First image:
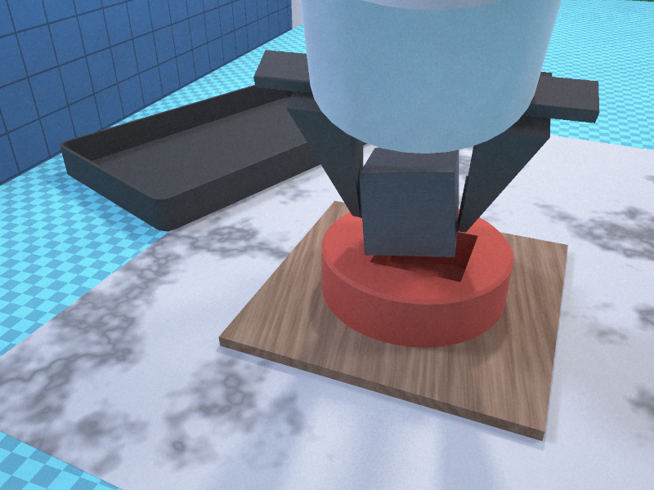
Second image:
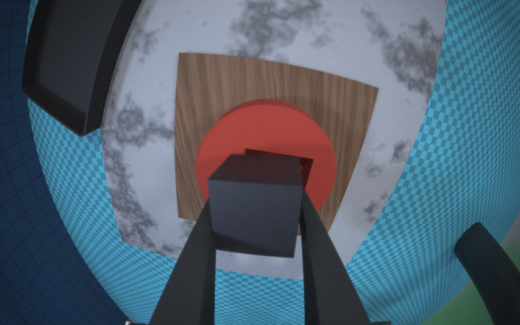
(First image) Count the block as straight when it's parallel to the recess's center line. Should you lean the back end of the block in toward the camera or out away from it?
toward

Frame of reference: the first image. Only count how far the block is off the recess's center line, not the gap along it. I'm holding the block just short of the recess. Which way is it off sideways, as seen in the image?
Left.

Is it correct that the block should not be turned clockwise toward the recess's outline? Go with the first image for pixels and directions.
No

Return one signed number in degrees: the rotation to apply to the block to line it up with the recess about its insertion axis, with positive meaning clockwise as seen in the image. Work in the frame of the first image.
9

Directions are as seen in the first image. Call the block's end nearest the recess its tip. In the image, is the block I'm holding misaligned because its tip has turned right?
Yes

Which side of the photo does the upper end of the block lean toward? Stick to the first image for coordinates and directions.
The left.

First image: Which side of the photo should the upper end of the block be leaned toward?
The right.
